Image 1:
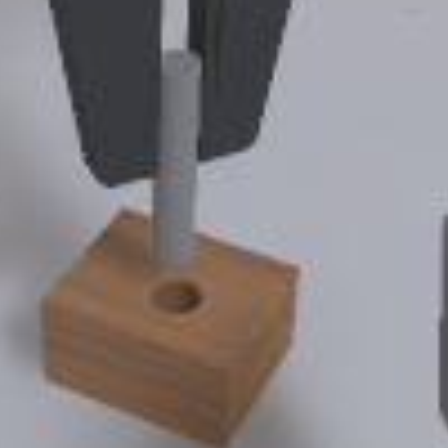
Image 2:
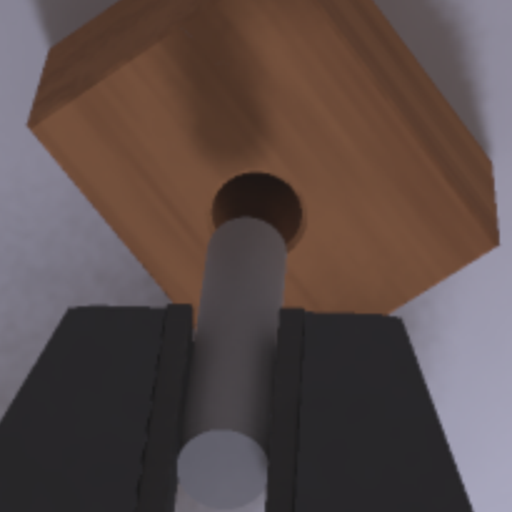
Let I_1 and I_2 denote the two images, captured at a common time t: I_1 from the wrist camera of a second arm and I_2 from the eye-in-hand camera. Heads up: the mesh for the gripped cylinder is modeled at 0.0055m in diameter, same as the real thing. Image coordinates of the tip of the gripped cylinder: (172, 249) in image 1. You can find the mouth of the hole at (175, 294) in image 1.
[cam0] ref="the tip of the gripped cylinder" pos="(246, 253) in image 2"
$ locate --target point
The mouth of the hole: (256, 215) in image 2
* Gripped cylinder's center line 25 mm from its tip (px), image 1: (176, 87)
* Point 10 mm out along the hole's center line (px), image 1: (177, 235)
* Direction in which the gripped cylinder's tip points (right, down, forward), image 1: [-0.02, 0.81, 0.59]
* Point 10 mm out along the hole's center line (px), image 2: (250, 279)
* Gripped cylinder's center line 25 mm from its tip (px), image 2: (226, 439)
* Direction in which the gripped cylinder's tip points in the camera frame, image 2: [0.01, -0.50, 0.87]
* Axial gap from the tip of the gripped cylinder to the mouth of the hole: 7.2 mm
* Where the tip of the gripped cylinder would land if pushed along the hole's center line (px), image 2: (251, 208)
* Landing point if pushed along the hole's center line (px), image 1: (171, 292)
